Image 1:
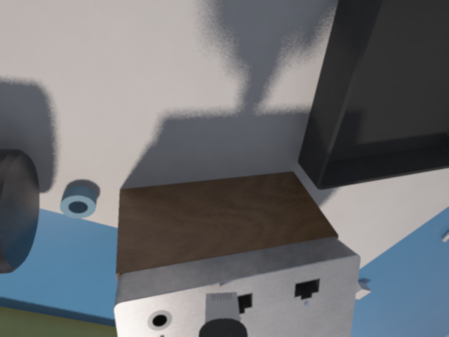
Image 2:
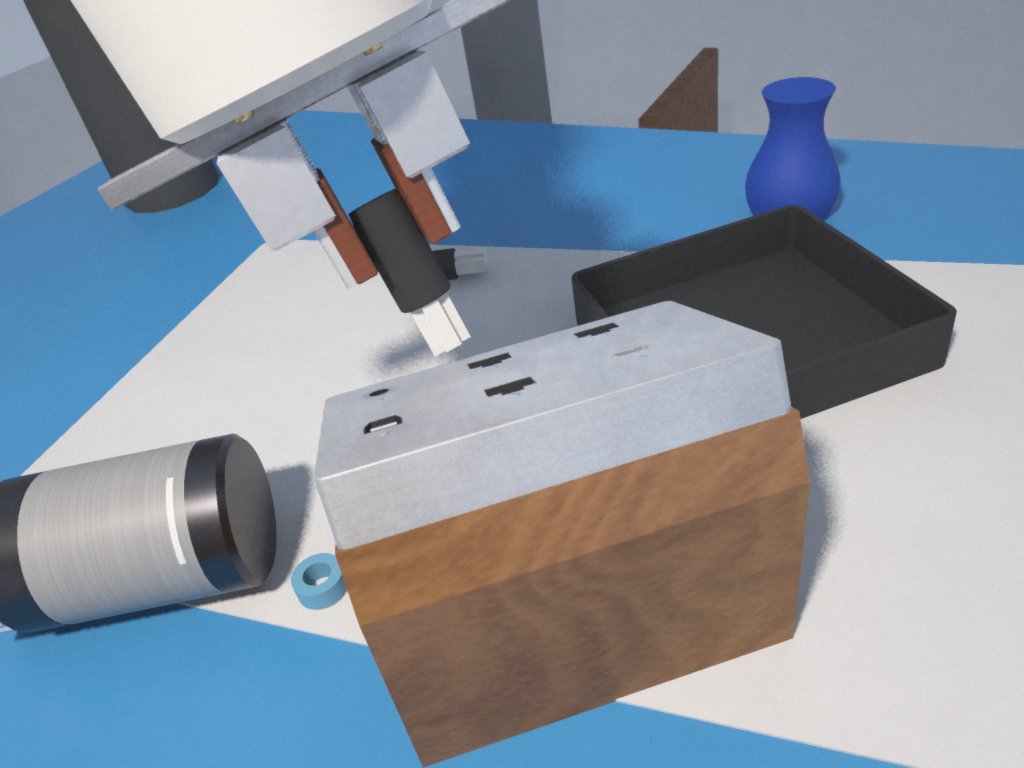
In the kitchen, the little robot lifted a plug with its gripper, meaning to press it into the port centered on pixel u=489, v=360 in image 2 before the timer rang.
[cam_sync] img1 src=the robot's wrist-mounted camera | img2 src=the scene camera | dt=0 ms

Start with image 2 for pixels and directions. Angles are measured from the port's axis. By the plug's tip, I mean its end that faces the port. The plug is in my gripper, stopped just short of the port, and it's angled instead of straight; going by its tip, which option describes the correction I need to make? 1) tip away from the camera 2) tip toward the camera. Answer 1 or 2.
2

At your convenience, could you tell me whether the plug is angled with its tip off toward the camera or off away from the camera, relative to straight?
Away

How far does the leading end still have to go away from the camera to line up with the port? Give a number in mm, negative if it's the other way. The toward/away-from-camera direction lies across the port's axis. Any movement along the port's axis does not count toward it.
-8.0

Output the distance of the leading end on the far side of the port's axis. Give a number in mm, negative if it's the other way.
+8.0

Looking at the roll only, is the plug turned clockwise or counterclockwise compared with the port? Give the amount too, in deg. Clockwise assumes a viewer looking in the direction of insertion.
1 degree counterclockwise

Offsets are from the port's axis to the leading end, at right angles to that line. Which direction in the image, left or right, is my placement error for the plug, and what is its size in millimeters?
Left, 9.2 mm

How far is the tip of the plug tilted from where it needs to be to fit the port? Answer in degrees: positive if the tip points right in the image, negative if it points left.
+13°
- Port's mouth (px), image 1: x=238, y=303
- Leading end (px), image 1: x=221, y=299
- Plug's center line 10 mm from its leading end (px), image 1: x=222, y=321
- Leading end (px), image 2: x=451, y=345
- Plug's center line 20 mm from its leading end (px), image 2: x=418, y=284
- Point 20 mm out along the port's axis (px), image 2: x=471, y=292
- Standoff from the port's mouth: 5.5 mm
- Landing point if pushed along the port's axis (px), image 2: x=456, y=362
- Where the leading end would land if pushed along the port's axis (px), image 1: x=218, y=289
